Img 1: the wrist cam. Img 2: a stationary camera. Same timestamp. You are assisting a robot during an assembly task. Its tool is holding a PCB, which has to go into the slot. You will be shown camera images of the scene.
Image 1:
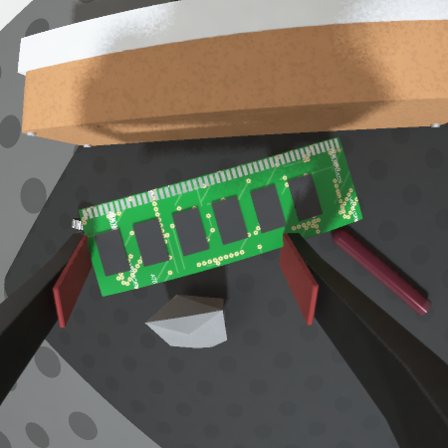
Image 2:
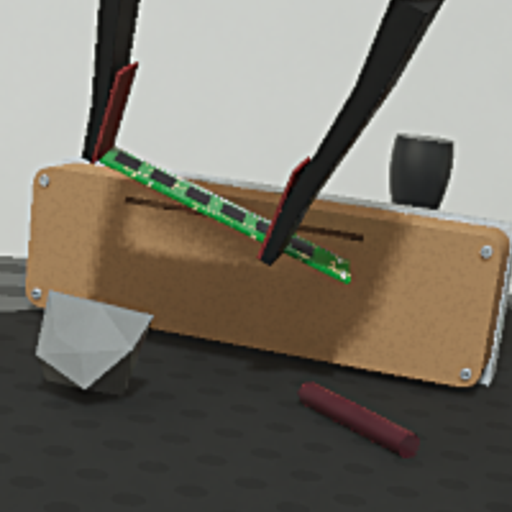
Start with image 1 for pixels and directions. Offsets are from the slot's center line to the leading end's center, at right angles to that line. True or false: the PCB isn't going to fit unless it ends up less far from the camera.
False

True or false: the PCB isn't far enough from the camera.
True

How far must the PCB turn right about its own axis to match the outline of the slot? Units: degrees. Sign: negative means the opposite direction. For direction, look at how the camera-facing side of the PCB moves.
-20.0

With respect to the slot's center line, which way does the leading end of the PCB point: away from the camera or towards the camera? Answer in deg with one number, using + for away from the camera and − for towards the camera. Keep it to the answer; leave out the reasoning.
0.9

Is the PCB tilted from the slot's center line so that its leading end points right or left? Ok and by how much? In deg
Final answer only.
Left, 15.2 degrees

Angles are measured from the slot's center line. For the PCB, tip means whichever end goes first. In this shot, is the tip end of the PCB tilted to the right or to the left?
It's tilted to the left.
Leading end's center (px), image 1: (212, 173)
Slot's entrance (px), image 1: (210, 116)
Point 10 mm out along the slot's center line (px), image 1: (211, 143)
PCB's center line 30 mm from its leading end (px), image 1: (236, 255)
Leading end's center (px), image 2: (232, 205)
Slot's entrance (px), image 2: (241, 218)
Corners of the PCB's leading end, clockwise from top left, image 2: (121, 147), (343, 257), (341, 261), (119, 151)
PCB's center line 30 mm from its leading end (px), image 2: (226, 221)
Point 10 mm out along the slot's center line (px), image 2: (233, 221)
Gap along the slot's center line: 22 mm
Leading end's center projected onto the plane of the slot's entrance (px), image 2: (249, 199)
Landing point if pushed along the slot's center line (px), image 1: (211, 112)
